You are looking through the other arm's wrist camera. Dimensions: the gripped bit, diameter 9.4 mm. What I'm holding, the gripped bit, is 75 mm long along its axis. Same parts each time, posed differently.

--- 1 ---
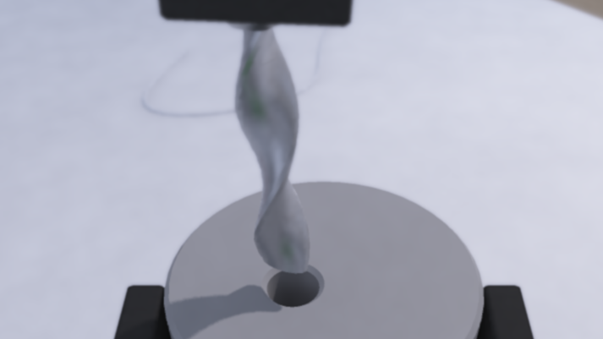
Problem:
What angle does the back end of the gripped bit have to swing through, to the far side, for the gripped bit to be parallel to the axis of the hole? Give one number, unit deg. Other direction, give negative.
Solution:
-6
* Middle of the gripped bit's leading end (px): [284, 262]
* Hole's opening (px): [293, 283]
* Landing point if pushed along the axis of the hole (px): [286, 287]
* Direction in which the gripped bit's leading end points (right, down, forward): [0.05, 0.85, 0.53]

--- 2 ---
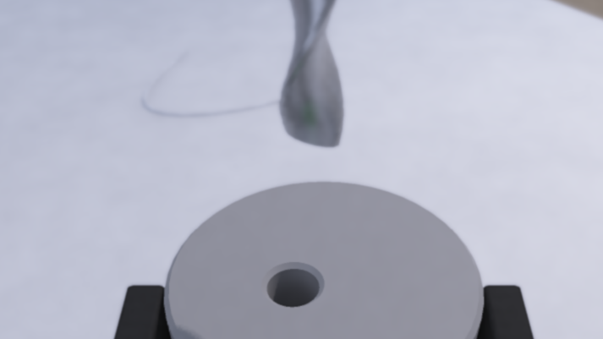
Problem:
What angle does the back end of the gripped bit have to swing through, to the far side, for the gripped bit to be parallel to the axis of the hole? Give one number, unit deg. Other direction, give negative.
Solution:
0
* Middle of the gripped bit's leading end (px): [312, 136]
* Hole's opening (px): [293, 283]
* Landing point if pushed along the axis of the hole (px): [314, 283]
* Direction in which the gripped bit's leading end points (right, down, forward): [0.00, 0.79, 0.61]

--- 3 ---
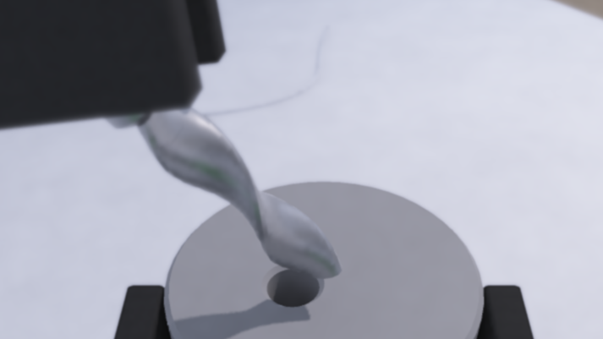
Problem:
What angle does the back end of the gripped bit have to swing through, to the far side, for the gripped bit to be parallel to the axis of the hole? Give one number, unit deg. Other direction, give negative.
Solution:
8
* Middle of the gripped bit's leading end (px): [321, 267]
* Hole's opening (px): [293, 283]
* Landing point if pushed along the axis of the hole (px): [321, 293]
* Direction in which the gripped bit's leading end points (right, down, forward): [0.55, 0.57, 0.61]

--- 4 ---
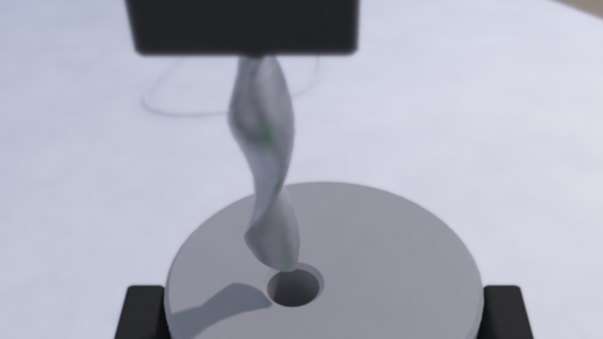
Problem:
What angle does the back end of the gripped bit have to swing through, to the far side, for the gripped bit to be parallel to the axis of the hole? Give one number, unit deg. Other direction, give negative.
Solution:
6
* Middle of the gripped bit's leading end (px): [273, 258]
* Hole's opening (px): [293, 283]
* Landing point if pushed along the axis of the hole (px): [275, 284]
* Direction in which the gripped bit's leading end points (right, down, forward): [0.00, 0.72, 0.69]
